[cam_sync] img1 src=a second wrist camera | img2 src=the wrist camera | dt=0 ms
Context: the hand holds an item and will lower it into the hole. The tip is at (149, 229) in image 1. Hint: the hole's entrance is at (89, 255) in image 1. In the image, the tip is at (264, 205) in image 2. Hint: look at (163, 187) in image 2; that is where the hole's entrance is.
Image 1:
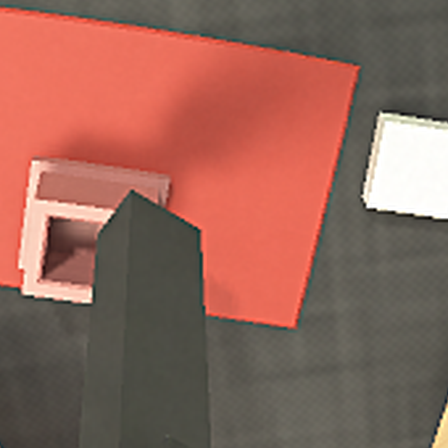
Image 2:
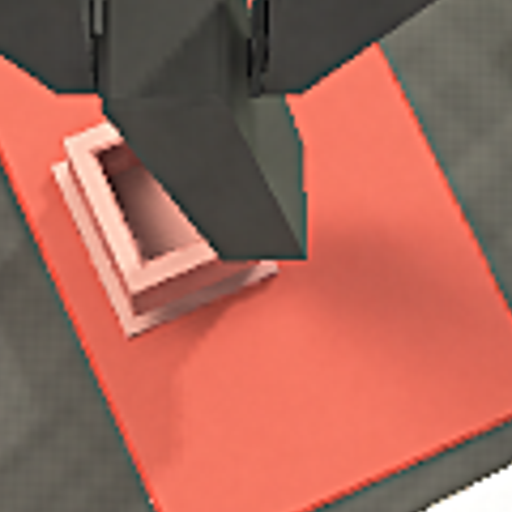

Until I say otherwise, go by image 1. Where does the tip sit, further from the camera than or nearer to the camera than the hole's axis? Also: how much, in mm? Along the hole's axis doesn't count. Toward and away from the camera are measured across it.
9.0 mm nearer
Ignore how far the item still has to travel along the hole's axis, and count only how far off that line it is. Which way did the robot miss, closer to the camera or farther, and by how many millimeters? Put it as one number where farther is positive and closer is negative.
-9.0 mm
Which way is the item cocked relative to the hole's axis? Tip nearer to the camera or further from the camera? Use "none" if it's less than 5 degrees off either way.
Nearer
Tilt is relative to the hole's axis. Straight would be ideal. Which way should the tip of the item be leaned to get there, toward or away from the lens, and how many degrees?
Away from the lens, 9.5°
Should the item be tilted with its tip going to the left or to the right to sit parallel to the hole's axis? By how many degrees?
0.7 degrees left
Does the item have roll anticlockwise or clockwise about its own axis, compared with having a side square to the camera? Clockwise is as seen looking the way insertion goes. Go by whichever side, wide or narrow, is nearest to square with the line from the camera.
Clockwise
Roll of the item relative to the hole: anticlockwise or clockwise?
Clockwise
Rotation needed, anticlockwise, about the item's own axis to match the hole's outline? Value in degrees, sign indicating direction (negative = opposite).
24.1
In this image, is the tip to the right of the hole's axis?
Yes
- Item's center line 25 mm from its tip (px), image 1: (147, 309)
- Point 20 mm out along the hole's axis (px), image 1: (85, 301)
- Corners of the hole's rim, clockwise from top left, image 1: (49, 217), (139, 230), (128, 293), (40, 281)
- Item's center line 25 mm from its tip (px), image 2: (242, 166)
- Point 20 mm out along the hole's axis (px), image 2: (162, 144)
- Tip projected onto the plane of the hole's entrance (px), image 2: (261, 220)
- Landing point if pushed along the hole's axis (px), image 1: (148, 213)
